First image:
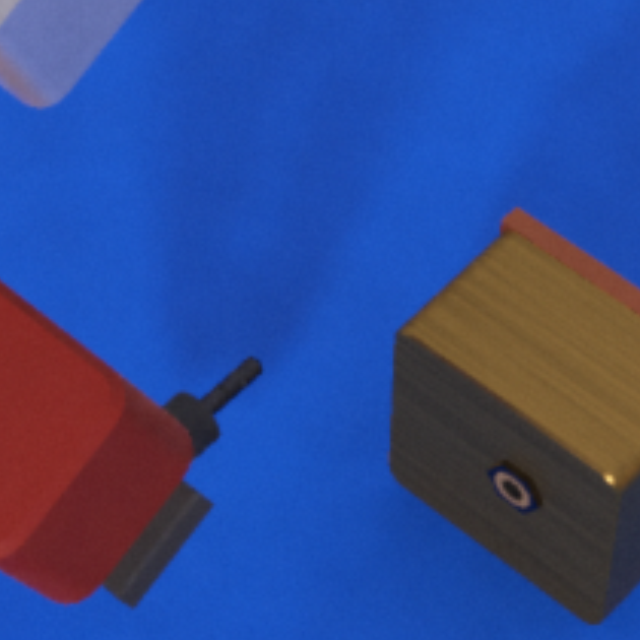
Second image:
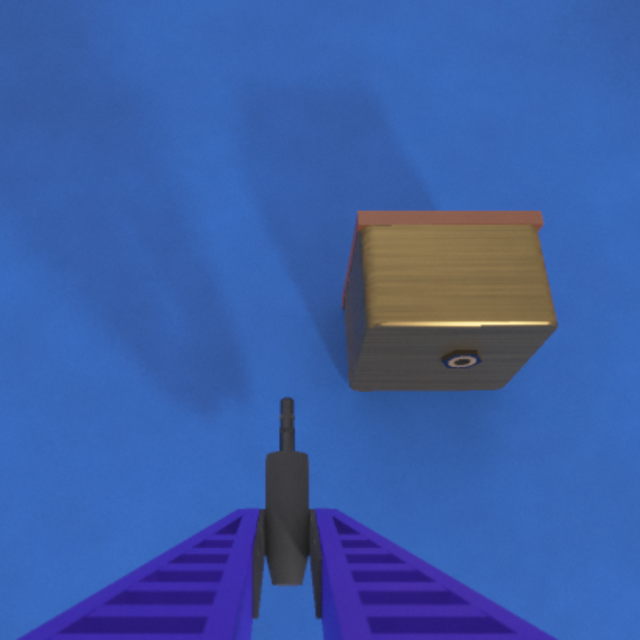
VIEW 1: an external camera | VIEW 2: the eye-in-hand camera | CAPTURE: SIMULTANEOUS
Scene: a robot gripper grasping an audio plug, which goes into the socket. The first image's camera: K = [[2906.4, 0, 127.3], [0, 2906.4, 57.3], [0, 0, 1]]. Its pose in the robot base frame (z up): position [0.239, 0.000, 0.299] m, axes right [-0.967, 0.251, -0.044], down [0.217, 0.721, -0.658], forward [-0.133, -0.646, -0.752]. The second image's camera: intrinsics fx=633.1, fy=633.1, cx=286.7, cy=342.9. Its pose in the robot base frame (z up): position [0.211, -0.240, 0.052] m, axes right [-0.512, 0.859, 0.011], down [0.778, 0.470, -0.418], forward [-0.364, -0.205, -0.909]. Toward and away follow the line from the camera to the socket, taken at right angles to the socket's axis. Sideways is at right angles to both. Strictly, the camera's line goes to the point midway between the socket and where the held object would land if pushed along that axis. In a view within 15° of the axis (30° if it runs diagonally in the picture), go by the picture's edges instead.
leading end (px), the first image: (257, 363)
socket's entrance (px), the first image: (512, 489)
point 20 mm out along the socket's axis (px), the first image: (430, 570)
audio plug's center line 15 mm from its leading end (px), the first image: (193, 419)
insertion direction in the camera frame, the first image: [0.69, -0.56, 0.45]
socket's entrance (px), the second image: (462, 361)
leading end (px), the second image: (287, 399)
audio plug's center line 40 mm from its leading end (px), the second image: (287, 575)
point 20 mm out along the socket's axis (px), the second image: (472, 438)
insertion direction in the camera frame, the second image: [-0.01, -0.91, 0.42]
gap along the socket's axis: 10.9 mm
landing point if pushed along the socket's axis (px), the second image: (286, 357)
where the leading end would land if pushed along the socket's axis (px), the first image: (301, 323)
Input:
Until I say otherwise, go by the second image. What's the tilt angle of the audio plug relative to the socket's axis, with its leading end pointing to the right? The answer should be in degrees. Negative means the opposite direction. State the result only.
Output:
+1
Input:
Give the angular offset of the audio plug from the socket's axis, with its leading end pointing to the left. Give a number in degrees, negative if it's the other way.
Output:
-1
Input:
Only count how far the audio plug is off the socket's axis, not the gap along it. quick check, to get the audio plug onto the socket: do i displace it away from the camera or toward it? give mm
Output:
away from the camera, 11.0 mm
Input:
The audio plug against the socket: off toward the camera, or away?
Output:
toward the camera
